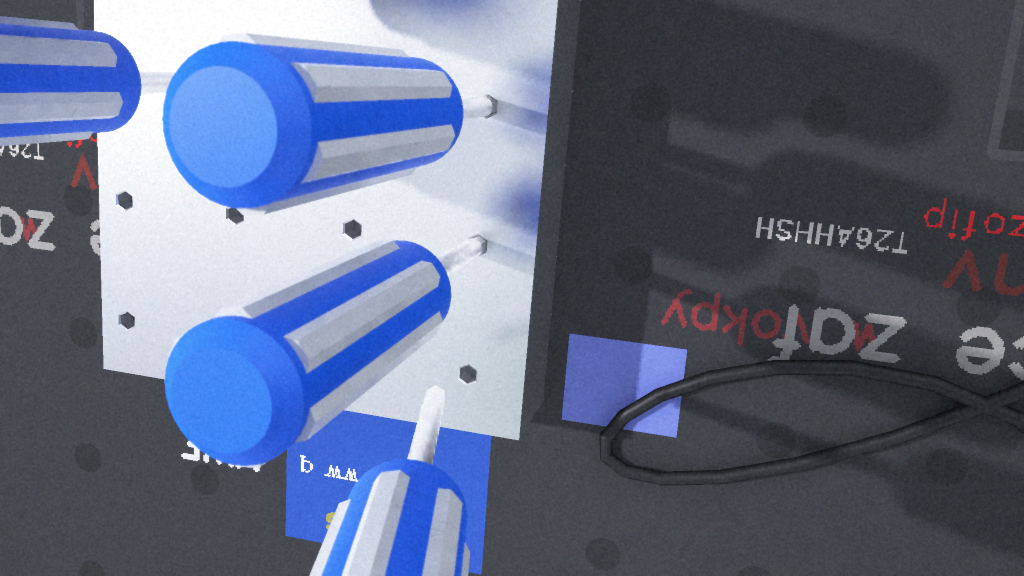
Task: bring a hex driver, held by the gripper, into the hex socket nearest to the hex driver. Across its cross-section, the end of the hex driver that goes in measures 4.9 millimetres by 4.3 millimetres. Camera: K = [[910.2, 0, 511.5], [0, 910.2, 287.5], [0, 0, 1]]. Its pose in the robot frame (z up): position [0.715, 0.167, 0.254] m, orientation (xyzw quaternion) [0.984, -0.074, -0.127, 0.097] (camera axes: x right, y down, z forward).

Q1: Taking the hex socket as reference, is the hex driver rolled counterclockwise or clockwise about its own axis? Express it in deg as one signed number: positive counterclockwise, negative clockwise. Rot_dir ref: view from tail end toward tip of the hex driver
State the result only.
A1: 5
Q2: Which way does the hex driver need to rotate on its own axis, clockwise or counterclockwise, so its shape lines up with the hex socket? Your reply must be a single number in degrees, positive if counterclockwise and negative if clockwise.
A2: -5
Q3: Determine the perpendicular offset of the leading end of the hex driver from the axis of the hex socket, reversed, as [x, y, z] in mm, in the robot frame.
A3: [-1.9, -4.3, 0.0]
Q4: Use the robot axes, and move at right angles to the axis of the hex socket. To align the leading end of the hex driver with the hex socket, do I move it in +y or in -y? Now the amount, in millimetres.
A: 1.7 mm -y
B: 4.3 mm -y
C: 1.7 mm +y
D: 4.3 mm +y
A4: B
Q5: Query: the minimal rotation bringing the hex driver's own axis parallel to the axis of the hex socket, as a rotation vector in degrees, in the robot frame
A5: [-3, -13, 0]
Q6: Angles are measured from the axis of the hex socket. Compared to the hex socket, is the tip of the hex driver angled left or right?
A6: Left.
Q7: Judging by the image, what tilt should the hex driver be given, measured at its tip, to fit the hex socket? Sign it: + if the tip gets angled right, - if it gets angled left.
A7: 14°
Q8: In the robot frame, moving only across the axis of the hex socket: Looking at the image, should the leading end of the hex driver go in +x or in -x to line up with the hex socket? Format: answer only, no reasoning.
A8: -x
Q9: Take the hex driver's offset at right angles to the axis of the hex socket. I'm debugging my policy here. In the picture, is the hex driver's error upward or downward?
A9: Upward
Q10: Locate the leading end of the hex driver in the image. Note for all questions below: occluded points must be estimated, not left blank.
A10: (435,394)
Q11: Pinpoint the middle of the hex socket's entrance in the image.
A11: (467,375)
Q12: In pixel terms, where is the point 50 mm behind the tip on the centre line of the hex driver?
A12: (413,488)
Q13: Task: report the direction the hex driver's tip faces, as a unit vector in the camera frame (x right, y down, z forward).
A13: [0.00, -0.22, 0.98]
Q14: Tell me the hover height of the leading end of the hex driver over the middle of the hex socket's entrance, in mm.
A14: 29.9 mm
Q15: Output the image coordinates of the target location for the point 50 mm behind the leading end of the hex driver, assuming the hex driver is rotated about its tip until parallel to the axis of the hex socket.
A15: (349,483)
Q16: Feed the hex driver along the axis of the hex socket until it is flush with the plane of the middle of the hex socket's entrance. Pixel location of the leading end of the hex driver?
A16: (471,358)
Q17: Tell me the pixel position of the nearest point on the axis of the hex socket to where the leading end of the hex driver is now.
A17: (431,413)
